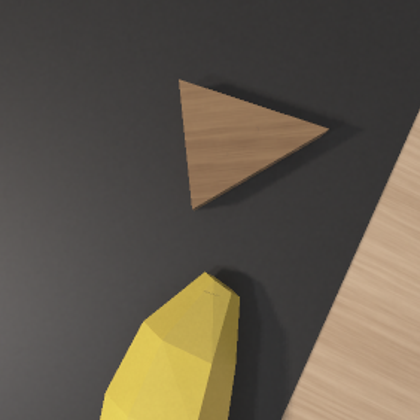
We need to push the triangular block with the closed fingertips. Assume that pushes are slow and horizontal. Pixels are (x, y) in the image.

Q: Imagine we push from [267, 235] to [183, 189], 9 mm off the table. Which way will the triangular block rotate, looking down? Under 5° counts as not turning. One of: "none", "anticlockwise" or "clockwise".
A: clockwise
